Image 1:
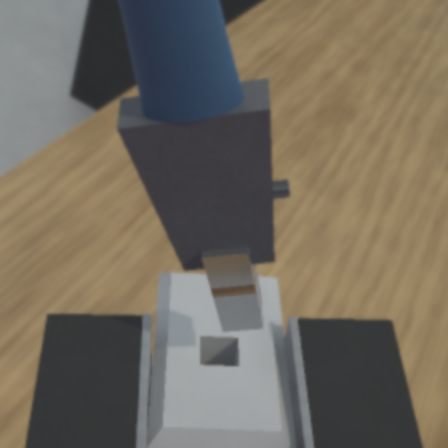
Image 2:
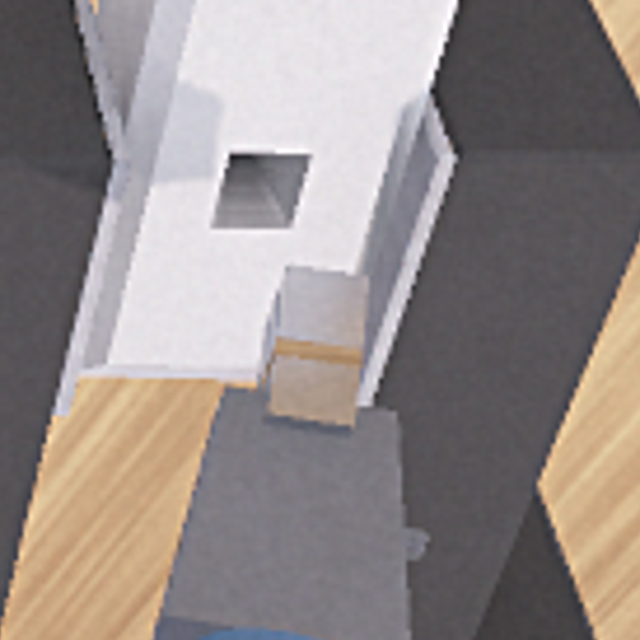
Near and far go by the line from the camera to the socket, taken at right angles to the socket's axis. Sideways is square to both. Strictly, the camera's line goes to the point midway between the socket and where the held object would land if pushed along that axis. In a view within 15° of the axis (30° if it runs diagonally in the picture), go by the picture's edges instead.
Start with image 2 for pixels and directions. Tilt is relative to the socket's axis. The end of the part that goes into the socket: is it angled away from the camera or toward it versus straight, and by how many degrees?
Toward the camera, 2°
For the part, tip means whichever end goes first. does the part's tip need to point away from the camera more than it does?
yes
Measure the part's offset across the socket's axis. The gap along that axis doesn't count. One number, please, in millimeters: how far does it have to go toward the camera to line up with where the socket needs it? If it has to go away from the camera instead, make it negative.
+3.3 mm
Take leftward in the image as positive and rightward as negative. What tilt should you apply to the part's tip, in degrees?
17°
